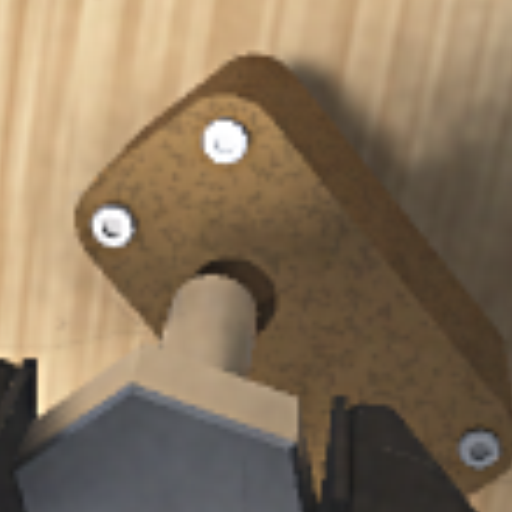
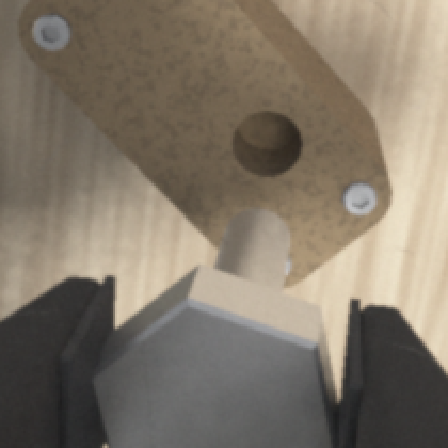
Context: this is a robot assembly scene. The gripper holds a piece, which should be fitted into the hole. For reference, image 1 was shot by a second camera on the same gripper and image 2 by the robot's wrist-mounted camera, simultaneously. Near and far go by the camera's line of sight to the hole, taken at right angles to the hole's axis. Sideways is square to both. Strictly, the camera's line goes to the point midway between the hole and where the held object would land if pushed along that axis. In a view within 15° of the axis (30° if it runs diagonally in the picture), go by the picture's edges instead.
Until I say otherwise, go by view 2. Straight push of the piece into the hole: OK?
Not yet. Swing the piece's tail end 4° to the right and 2° away from the viewer, pivoting on its tip. Move the piece 6.0 mm toward the viewer. Then guide it straight in.
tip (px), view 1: [214, 314]
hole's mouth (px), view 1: [232, 299]
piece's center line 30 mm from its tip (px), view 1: [176, 476]
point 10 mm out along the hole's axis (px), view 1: [218, 333]
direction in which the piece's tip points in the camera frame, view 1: [0.04, -0.23, 0.97]
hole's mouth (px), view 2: [267, 144]
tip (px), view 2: [257, 239]
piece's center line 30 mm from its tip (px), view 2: [225, 374]
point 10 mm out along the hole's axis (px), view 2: [265, 171]
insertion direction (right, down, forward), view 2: [-0.03, -0.27, 0.96]
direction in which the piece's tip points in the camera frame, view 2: [0.04, -0.23, 0.97]
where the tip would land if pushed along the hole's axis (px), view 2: [262, 180]
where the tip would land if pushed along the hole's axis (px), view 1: [240, 253]
